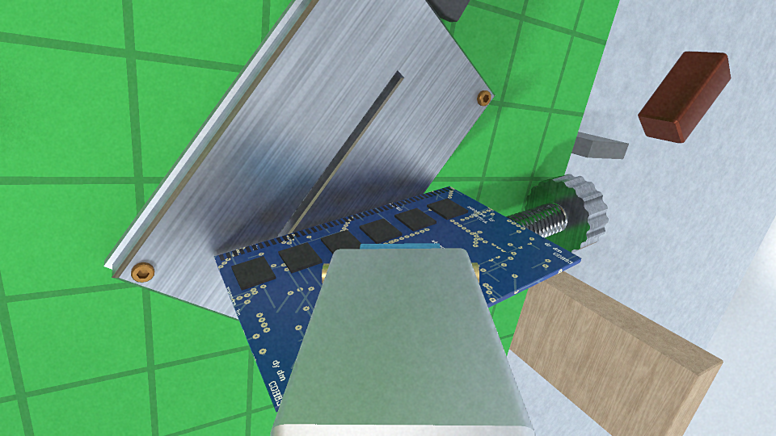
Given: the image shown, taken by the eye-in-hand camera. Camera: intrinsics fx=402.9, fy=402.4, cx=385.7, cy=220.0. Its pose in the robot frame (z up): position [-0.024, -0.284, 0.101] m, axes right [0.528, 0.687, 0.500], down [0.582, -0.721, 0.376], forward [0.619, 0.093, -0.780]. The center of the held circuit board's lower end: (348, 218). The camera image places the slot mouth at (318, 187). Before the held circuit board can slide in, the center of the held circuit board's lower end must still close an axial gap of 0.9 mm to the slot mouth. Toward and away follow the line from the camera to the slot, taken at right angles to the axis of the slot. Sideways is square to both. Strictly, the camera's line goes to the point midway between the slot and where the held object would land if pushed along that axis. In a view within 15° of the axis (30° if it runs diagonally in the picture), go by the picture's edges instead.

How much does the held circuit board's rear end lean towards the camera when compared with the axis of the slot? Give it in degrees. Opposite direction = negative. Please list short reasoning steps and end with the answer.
If it were straight, the held circuit board would be seen about 34° from end-on
It's seen about 37° from end-on
Its rear end leans 37 - 34 = 3° further from the camera, so its leading end points nearer to the camera
Answer: -3
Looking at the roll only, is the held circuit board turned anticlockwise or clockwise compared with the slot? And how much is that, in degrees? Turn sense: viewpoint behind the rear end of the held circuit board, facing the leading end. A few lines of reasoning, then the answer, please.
Across its leading end, its midline runs from (221, 255) to (444, 189)
Matched to the slot, that would run from (275, 314) to (421, 119)
So it's rolled about 44° clockwise
Answer: clockwise, 44°
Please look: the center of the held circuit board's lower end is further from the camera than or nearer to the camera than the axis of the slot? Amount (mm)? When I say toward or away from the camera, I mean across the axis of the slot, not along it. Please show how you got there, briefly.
Leading end at (348, 218), slot at (318, 187)
Gap along the axis ≈ 0.9 mm
Pushed straight in, it lands at (347, 217)
Its miss has a component of 40.9 px further from the camera
Scale that way ≈ 2.48 px/mm
Offset = 40.9 / 2.48 = 16.5 mm
Answer: further, 16.5 mm
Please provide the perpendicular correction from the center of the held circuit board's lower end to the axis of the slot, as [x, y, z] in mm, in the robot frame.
[-16.5, 0.1, 0.0]
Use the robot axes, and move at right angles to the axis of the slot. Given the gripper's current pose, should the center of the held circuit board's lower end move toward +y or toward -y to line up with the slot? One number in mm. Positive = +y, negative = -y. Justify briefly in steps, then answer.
Move toward the bottom of the picture ≈ -1.1 mm, along [0.06, -1.00, 0.00]
Move further from the camera ≈ -16.5 mm, along [1.00, 0.06, 0.00]
y: -1.1 × -1.0 + -16.5 × 0.06 = 0.1 mm
Answer: 0.1
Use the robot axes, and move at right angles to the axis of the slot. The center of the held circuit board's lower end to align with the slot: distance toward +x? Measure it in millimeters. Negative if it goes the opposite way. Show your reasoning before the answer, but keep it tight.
Move toward the bottom of the picture ≈ -1.1 mm, along [0.06, -1.00, 0.00]
Move further from the camera ≈ -16.5 mm, along [1.00, 0.06, 0.00]
x: -1.1 × 0.06 + -16.5 × 1.0 = -16.6 mm
Answer: -16.6
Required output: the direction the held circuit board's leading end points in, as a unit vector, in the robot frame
[-0.04, 0.01, -1.00]
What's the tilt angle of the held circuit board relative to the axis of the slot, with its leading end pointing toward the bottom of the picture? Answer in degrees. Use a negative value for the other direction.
-1
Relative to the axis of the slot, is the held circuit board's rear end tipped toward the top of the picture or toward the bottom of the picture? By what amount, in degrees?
down, 1°
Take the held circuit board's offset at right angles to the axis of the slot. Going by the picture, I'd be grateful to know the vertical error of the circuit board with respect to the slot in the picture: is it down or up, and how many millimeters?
Down, 1.1 mm
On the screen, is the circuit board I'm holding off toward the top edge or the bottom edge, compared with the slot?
bottom
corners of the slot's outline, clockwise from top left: (394, 76), (399, 81), (242, 297), (236, 294)
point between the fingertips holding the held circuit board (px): (400, 269)
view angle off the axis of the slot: 28°
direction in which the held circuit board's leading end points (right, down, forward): [-0.51, -0.41, 0.75]
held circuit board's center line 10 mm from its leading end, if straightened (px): (360, 228)
